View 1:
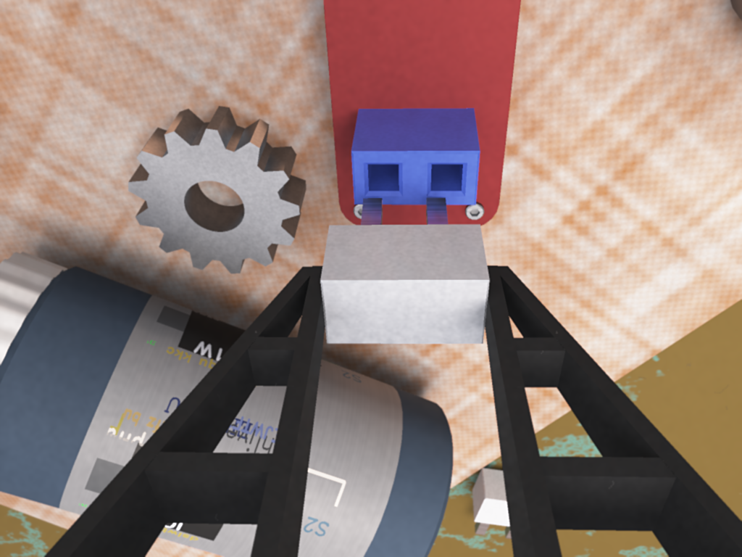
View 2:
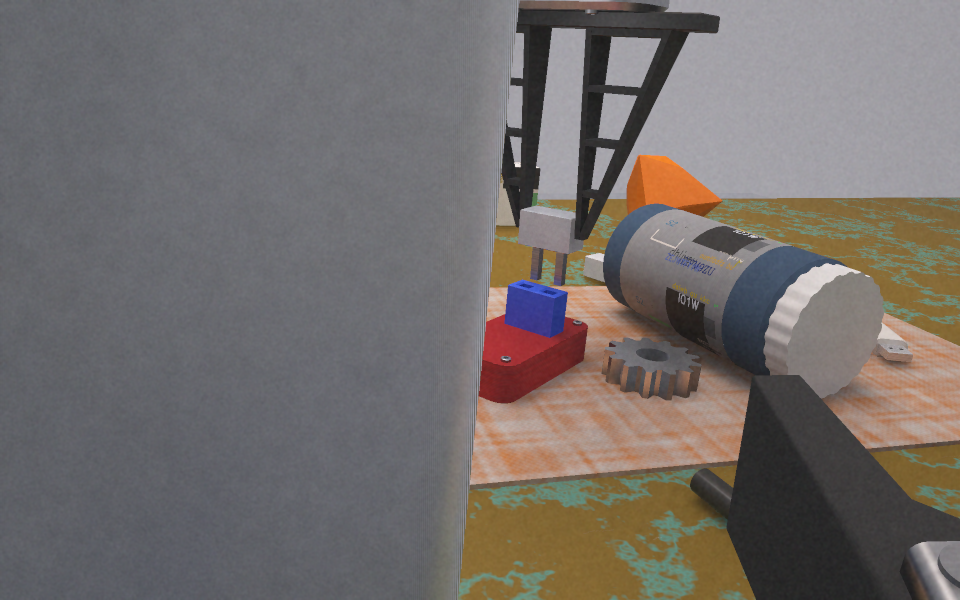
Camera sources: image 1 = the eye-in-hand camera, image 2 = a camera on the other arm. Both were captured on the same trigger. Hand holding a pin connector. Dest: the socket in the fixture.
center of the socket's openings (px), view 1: [414, 179]
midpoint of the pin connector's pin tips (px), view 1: [404, 205]
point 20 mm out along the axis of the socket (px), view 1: [413, 241]
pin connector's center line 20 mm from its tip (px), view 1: [404, 269]
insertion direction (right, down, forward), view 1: [0.06, -0.63, 0.77]
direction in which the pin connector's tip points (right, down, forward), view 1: [0.04, -0.62, 0.78]
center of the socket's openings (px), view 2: [537, 288]
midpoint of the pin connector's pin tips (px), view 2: [547, 281]
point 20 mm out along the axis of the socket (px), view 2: [542, 243]
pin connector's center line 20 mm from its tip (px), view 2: [551, 237]
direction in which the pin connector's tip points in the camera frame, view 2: [-0.05, 0.95, 0.31]
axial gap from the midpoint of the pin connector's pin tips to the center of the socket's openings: 2.6 mm
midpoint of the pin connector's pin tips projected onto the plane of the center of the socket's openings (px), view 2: [546, 287]
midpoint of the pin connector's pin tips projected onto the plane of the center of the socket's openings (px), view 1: [404, 198]

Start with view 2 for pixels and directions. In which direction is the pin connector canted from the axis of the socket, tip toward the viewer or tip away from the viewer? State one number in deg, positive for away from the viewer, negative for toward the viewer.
0

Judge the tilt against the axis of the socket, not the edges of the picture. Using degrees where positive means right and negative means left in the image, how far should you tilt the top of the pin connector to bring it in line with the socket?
2°

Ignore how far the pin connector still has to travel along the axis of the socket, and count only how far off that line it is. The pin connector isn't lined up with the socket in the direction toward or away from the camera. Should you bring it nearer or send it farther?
Nearer
